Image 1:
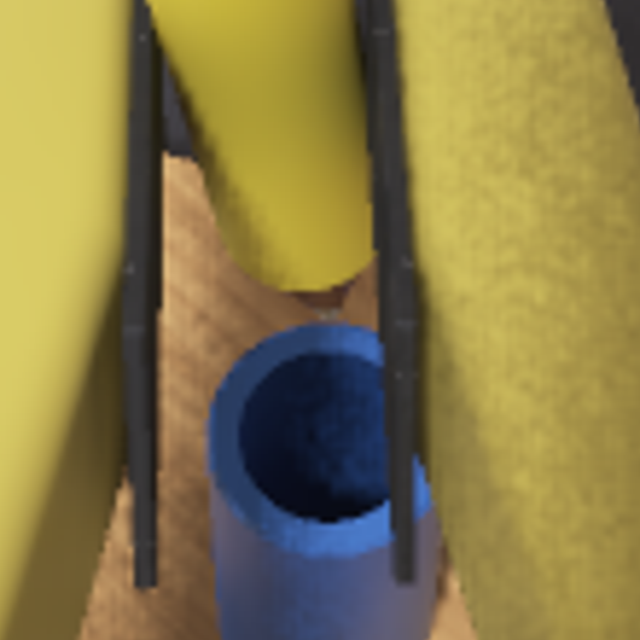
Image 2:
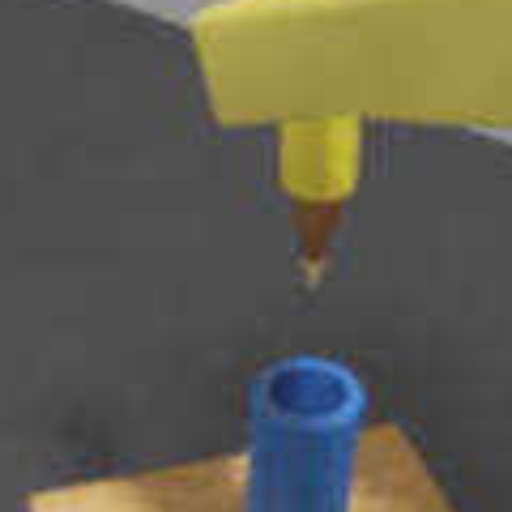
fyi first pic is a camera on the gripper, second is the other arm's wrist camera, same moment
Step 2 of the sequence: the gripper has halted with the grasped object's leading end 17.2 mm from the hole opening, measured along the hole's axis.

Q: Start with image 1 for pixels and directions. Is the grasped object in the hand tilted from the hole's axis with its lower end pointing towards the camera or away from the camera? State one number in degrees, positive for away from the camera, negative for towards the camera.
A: 2
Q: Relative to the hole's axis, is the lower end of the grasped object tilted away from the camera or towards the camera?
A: away
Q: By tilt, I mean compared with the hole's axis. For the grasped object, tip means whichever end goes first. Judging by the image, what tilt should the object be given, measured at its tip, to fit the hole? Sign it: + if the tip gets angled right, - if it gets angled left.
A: -5°
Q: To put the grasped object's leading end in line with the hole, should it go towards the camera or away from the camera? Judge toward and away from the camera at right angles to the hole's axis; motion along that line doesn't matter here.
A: towards
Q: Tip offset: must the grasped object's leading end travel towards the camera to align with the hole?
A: yes
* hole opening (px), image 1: [328, 435]
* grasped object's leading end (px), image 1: [329, 313]
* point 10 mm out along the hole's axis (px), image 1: [329, 378]
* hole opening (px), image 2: [308, 391]
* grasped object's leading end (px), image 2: [313, 282]
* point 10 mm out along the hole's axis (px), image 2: [314, 331]
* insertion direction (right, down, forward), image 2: [-0.02, 0.73, 0.69]
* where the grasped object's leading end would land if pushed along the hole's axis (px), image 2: [302, 386]
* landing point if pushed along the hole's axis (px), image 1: [327, 415]
